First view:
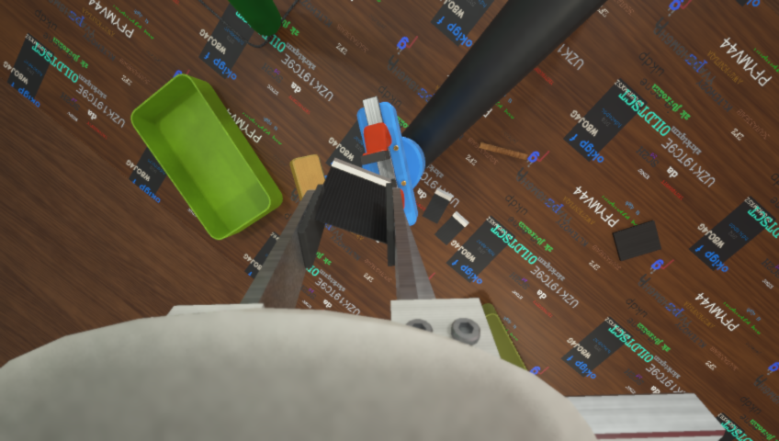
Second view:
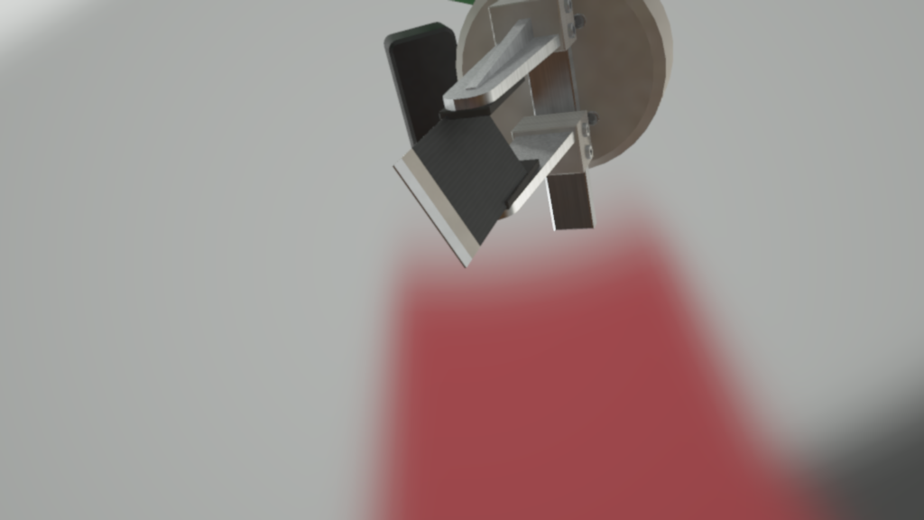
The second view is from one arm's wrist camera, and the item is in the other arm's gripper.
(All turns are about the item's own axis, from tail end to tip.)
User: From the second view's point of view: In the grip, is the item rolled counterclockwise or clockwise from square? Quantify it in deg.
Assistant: 23.3° counterclockwise
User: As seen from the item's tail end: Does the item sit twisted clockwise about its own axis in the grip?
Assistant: yes
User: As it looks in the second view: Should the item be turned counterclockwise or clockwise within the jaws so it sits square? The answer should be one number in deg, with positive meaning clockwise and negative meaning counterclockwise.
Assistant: 23.3
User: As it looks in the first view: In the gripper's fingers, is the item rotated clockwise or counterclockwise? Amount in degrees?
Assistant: 23.3° clockwise
